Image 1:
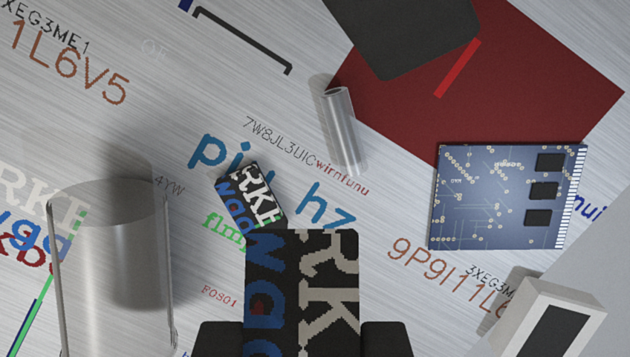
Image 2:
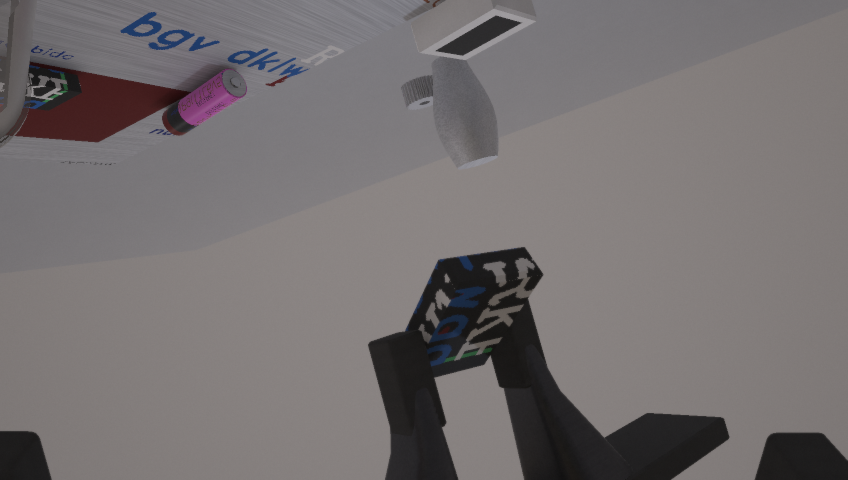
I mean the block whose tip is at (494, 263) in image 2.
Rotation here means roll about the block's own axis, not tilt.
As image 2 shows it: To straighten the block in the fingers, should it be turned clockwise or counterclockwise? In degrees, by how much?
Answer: Counterclockwise, 6.8°
